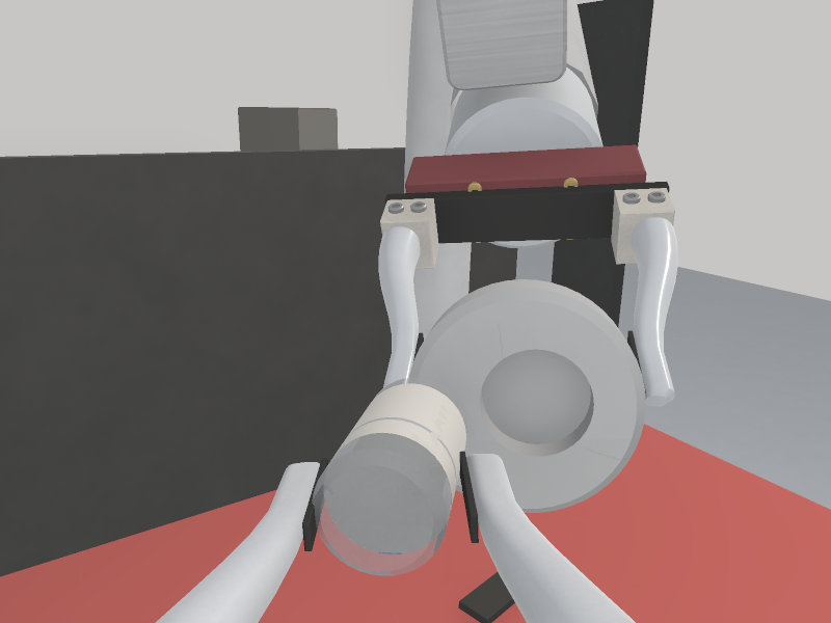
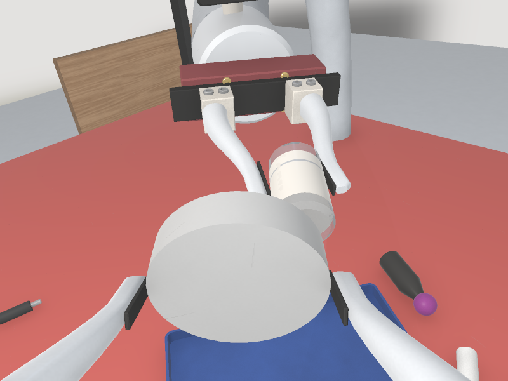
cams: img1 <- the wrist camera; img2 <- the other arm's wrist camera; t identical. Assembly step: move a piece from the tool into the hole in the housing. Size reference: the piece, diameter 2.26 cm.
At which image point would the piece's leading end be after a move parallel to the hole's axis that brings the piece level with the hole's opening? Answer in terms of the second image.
[308, 251]
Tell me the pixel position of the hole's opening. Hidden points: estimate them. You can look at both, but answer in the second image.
[230, 250]
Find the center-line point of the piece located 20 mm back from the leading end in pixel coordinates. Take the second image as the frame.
[299, 194]
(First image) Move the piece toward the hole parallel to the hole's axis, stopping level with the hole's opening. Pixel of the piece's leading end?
[425, 407]
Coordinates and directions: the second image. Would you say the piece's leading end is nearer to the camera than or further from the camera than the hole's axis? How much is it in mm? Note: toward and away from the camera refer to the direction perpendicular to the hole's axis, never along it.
further, 2 mm
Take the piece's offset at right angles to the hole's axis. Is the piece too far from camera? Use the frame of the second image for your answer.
Yes
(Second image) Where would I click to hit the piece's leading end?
[304, 228]
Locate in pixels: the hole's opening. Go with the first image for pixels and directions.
[536, 403]
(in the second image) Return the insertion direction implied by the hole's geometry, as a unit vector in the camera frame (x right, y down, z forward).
[0.01, 0.61, -0.79]
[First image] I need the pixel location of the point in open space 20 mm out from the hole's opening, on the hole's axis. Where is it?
[537, 436]
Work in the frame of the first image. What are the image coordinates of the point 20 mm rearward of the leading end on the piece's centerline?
[401, 460]
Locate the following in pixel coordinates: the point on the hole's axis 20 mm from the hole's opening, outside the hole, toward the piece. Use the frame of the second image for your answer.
[232, 211]
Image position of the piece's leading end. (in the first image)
[418, 423]
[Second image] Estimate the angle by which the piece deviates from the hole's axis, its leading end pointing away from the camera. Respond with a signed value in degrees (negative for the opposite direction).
0
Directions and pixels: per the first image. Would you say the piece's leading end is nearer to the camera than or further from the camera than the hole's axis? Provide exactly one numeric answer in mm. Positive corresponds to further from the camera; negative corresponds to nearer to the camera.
7
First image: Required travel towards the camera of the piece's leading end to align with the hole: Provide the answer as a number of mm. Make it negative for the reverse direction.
7
